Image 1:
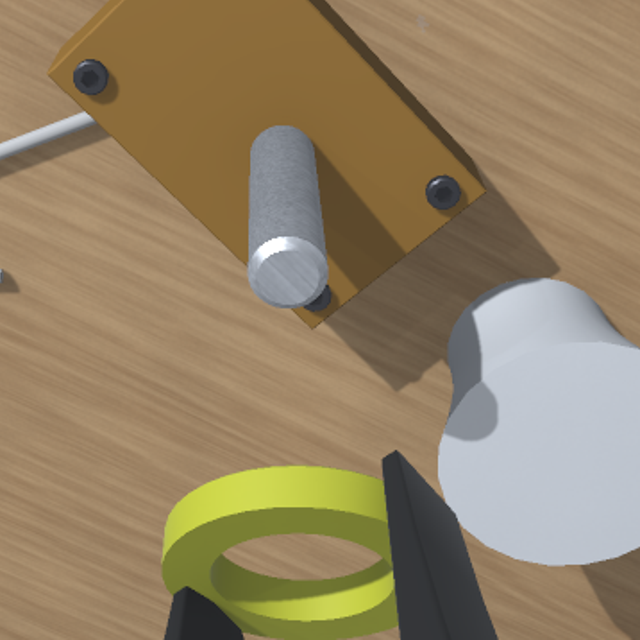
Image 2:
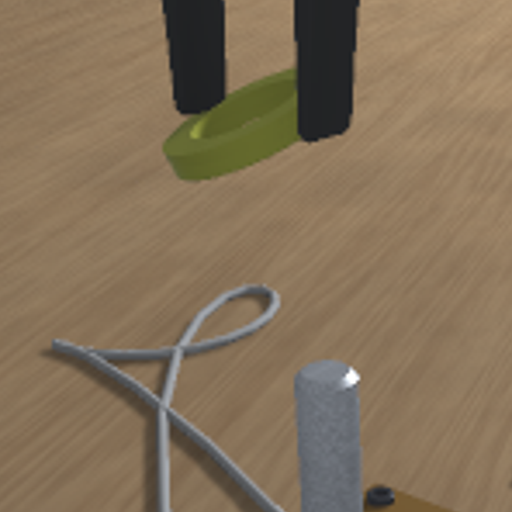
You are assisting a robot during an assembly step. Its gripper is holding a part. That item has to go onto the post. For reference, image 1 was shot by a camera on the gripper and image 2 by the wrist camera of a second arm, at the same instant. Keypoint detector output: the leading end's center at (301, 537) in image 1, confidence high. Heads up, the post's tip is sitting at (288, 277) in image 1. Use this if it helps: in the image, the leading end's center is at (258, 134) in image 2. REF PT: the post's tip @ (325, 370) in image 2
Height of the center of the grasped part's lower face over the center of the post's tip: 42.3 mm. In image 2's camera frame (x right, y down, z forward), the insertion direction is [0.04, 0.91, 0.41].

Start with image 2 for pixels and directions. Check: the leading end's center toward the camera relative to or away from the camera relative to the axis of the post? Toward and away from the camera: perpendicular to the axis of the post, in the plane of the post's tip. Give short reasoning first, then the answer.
Image 2: leading end at (258, 134), post at (325, 370)
Image 1: leading end at (301, 537), post at (288, 277)
Let g be the gap along the axis, d the offset away from image 2's camera, and s the offset to the right in image 2
s ≈ -8.8 mm
In image 2 it looks 37.4 mm out along the axis: 0.9 g + 0.44 d + 0.01 s = 37.4
In image 1 it looks 0.1 mm across the axis (right is positive): -0.99 d + 0.15 s = 0.1
Solving: g = 42.4 mm, d = -1.4 mm
So: toward
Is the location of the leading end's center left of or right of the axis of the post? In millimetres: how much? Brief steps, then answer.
Leading end at (258, 134), post at (325, 370)
Gap along the axis ≈ 42.3 mm
Pushed straight on, it lands at (274, 377)
Its miss has a component of 51.5 px left
Scale that way ≈ 5.89 px/mm
Offset = 51.5 / 5.89 = 8.7 mm
So: left, 8.7 mm
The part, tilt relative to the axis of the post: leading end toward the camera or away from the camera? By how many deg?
away, 1 degree
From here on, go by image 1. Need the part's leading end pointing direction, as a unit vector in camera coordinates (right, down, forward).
[0.06, -0.72, 0.69]
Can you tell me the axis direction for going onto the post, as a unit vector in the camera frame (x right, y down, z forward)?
[0.05, -0.41, 0.91]
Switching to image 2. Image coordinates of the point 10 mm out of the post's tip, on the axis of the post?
(323, 317)
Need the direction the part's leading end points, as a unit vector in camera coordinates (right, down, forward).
[0.41, 0.82, 0.40]
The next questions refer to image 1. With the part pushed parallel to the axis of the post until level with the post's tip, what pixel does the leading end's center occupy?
(291, 334)
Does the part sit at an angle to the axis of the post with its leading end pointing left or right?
right
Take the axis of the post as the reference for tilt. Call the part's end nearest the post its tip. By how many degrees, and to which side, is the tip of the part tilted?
2° to the right
